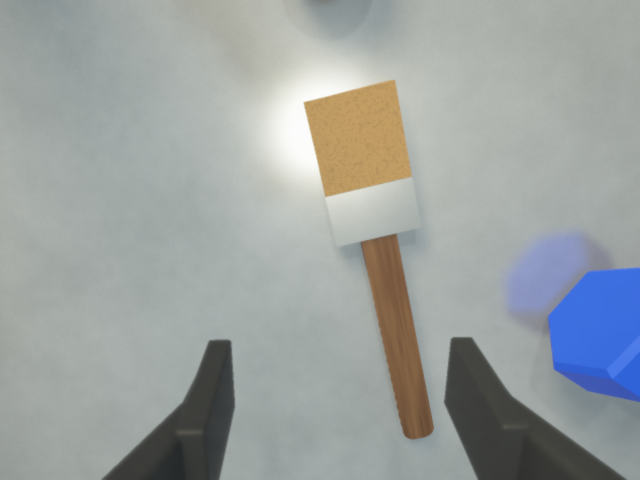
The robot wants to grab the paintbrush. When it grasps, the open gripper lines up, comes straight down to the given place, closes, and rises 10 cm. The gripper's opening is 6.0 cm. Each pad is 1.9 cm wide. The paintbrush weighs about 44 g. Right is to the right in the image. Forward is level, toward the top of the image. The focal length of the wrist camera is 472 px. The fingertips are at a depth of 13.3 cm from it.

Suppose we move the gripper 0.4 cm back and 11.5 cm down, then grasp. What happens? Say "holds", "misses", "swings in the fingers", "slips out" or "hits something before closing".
hits something before closing
